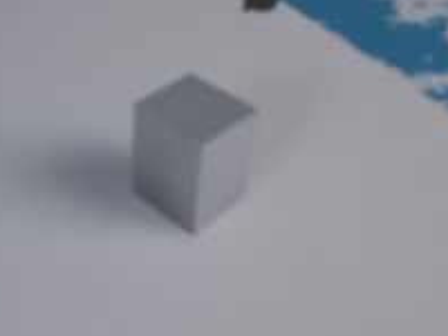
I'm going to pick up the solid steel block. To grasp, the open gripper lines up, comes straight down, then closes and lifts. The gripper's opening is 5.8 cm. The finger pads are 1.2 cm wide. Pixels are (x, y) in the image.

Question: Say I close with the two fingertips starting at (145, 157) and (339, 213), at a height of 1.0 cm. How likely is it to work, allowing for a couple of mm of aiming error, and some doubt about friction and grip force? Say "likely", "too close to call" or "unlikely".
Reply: too close to call
